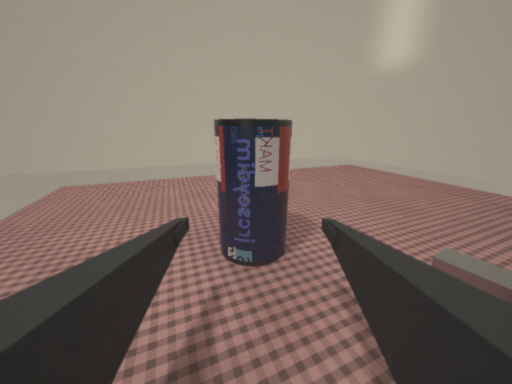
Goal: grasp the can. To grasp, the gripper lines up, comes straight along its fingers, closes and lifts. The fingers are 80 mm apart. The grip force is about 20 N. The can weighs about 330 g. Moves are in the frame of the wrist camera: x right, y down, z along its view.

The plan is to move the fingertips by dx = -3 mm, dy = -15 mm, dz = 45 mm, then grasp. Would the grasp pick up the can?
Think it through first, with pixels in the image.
Open fingertips: [202, 196] and [300, 197]
Their height above the table: 62 mm
Way in: clear.
The fingers overlap it by 8 mm from their tips.
They meet a corner or a slope.
That's too steep for friction to hold.
Answer: No.
